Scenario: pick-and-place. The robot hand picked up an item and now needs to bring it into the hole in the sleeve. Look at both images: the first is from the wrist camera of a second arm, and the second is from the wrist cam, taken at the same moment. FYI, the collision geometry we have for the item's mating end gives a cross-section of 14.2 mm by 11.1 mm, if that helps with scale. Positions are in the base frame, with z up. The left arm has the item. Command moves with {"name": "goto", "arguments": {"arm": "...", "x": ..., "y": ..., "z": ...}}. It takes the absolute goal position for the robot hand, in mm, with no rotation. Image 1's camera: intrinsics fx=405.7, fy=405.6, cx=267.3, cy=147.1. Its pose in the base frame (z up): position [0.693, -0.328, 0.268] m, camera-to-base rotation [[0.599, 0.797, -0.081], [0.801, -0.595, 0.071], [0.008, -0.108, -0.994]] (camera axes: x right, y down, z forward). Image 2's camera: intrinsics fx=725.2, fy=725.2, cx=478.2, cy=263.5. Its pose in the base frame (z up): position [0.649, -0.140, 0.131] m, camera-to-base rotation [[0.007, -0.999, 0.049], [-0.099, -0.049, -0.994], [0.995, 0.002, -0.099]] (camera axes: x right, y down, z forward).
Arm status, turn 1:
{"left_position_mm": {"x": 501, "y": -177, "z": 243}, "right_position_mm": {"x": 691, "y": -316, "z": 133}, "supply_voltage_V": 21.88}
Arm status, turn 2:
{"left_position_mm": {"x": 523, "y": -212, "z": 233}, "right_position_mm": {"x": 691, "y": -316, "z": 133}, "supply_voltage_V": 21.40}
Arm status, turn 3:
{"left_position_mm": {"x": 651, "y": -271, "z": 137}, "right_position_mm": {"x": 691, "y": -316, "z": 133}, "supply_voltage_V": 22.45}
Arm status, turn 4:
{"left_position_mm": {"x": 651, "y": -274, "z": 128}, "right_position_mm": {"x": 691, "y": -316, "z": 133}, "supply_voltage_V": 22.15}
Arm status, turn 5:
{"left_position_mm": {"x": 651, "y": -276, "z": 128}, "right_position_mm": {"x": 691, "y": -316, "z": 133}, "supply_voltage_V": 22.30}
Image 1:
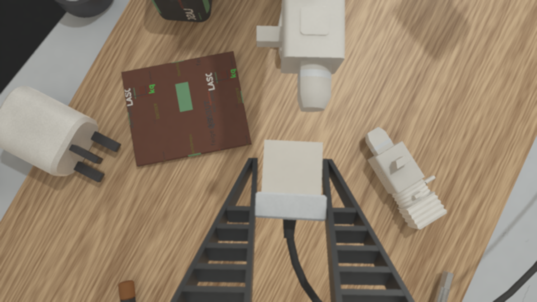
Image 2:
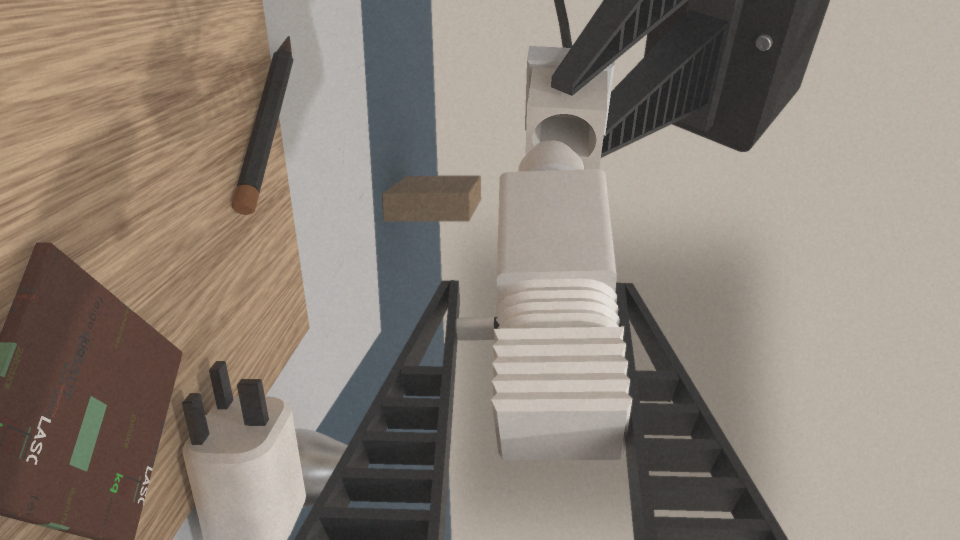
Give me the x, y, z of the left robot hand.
{"x": 651, "y": -276, "z": 128}
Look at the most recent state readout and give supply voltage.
22.30 V
